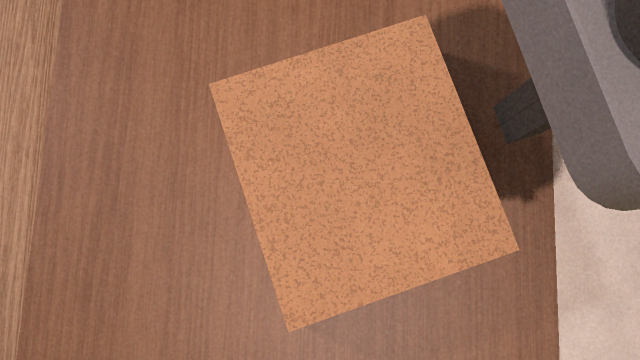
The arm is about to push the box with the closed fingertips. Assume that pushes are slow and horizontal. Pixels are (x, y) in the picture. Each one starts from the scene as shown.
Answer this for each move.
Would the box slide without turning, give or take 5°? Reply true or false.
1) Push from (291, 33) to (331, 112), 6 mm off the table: true
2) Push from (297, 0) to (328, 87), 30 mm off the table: true
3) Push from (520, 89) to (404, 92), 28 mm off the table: false
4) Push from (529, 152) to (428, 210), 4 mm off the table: false
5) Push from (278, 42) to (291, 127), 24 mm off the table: false
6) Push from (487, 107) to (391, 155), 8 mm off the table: true
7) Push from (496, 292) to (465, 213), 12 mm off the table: false
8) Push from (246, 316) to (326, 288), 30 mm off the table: false
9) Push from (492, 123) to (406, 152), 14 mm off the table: true
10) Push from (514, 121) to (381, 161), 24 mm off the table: true
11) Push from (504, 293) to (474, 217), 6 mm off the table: false
